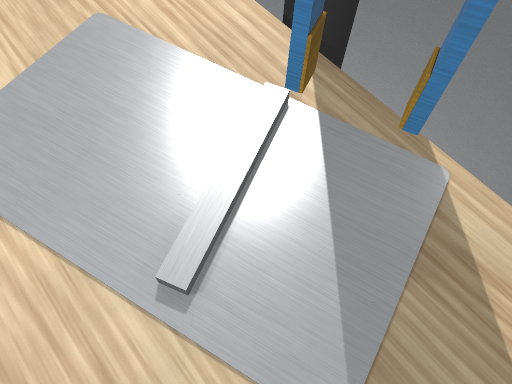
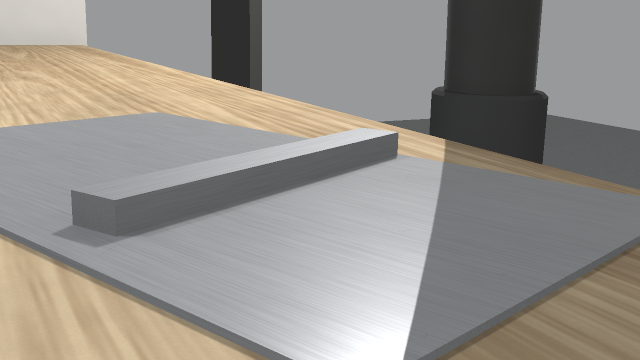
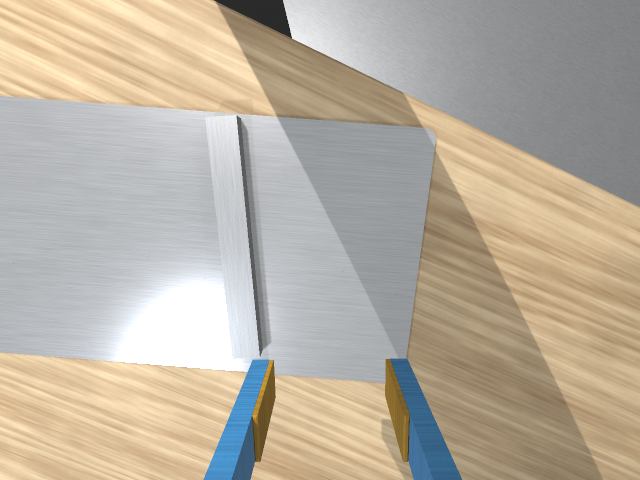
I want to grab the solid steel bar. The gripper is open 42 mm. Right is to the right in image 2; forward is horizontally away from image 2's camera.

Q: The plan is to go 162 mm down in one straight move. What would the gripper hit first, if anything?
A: The table
